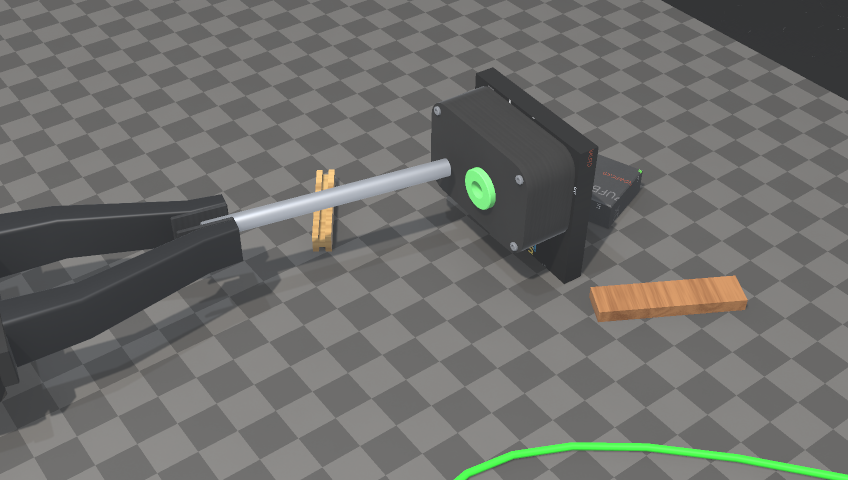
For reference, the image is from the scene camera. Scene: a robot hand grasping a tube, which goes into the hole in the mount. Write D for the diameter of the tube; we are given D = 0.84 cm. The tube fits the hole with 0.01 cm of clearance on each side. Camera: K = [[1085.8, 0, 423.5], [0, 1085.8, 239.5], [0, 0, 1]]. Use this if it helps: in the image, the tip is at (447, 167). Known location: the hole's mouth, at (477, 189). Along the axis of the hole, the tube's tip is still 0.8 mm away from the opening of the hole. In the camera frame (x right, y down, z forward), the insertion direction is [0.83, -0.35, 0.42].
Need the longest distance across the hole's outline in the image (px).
19

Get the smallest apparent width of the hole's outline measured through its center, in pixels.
9

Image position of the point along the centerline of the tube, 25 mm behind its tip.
(397, 180)

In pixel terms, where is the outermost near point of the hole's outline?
(481, 188)

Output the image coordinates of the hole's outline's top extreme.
(473, 181)

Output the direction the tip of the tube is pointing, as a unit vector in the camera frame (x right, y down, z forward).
[0.91, -0.26, 0.32]

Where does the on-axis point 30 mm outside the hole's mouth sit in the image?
(421, 212)

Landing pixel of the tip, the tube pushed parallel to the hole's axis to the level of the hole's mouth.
(448, 166)

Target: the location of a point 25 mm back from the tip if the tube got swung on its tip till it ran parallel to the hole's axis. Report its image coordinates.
(402, 185)

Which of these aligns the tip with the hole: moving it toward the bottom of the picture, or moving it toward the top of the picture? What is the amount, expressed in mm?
14.8 mm down

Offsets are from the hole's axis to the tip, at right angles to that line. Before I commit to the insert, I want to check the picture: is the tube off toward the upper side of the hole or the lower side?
It's off toward the upper side in the picture.

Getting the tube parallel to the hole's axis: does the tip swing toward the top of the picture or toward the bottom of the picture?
up

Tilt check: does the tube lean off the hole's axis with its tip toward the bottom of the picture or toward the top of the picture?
down

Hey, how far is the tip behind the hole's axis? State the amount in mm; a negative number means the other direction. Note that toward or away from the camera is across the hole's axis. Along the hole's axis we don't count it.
17.0

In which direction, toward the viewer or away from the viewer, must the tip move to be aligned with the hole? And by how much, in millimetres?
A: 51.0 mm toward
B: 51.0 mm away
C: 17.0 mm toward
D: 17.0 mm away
C

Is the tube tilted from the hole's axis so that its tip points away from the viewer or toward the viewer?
toward

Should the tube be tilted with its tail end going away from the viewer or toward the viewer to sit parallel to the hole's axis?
toward

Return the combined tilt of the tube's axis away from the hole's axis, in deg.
9
